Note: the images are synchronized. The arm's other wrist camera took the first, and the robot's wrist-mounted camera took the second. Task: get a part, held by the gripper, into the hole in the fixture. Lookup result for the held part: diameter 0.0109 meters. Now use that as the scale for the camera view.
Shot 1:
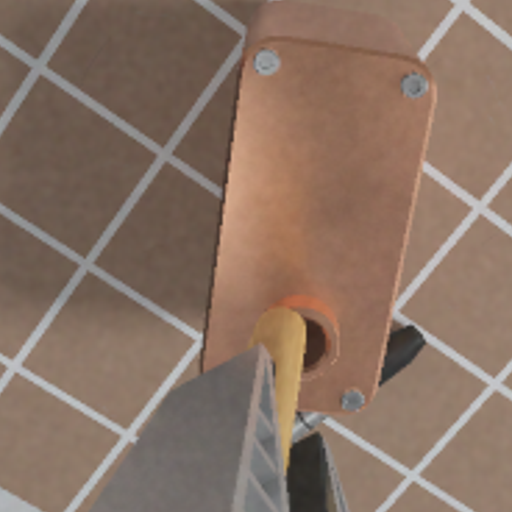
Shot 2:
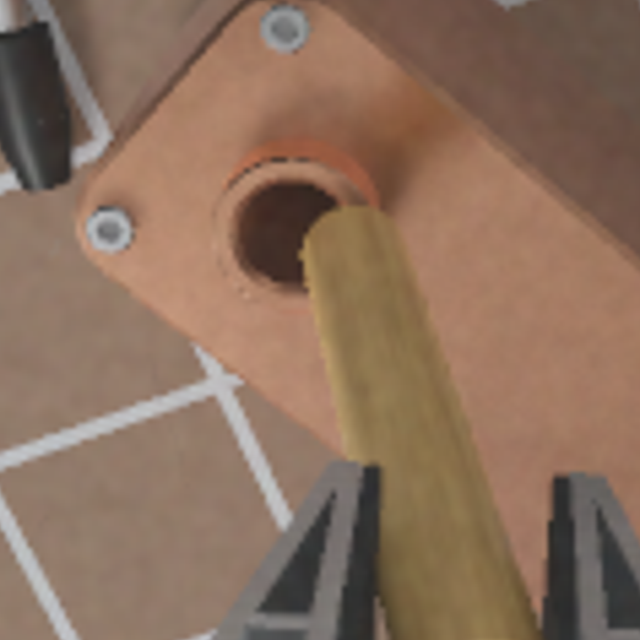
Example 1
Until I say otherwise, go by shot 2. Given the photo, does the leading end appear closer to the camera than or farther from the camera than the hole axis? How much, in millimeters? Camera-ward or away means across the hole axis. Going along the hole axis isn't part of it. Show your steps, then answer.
Shot 2: leading end at [352, 248], hole at [293, 236]
Shot 1: leading end at [281, 331], hole at [299, 345]
Let g be the gap along the axis, d the offset away from shot 2's camera, and s the offset to the right in shot 2
s ≈ 6.3 mm
In shot 2 it looks -0.6 mm out along the axis: 0.35 g + 0.94 d - 0.04 s = -0.6
In shot 1 it looks -3.1 mm out along the axis: 0.42 g - 0.24 d - 0.87 s = -3.1
Solving: g = 4.5 mm, d = -2.0 mm
=> closer, 2.0 mm
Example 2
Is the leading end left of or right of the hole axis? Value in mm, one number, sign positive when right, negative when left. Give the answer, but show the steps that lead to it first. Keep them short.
Leading end at [352, 248], hole at [293, 236]
Gap along the axis ≈ 4.5 mm
Pushed straight in, it lands at [356, 233]
Its miss has a component of 59.7 px right
Scale that way ≈ 9.48 px/mm
Offset = 59.7 / 9.48 = 6.3 mm
=> +6.3
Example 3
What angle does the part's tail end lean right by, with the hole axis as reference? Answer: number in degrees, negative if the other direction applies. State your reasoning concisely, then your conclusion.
Leading end at [352, 248]
50 mm back along its center line: [419, 479]
If it were straight, that would be at [307, 457]
The difference has a component of 114.3 px right
At about 12.16 px/mm, that's 114.3 / 12.16 = 9.4 mm
Its tail end leans asin(9.4 / 50) = 11° that way, so its leading end points left
=> +11
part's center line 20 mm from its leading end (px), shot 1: [274, 355]
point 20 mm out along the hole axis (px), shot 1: [300, 387]
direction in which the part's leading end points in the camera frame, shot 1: [0.03, -0.21, 0.98]
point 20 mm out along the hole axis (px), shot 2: [272, 306]
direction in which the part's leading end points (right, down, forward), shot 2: [-0.21, -0.42, 0.88]
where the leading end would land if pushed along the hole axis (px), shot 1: [281, 322]
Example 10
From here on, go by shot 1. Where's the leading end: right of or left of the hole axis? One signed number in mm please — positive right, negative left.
-3.8
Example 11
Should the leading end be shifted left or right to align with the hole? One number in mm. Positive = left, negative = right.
-3.8
